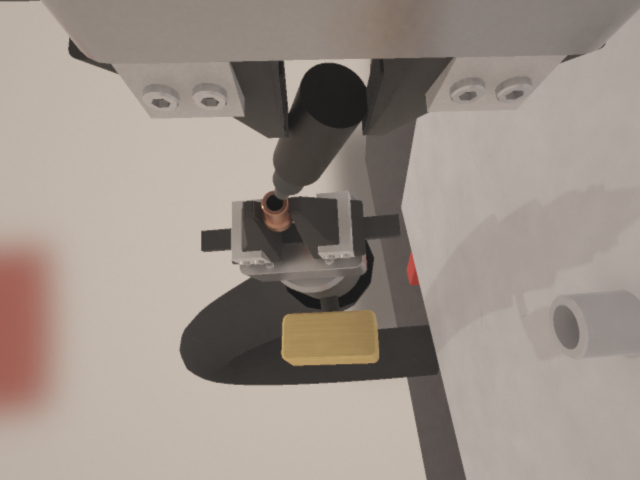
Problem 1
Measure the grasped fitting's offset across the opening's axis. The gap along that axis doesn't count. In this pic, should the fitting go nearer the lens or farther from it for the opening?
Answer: Nearer
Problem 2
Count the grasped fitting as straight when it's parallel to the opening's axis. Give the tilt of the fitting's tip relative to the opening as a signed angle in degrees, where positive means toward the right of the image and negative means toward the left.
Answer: -13°
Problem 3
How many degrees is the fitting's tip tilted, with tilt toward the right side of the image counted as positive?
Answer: -13°
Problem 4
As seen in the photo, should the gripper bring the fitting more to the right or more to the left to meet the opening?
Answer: It should bring it more to the left.
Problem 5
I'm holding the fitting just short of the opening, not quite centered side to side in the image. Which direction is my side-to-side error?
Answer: Rightward.
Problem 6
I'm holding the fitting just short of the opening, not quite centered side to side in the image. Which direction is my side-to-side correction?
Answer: Leftward.
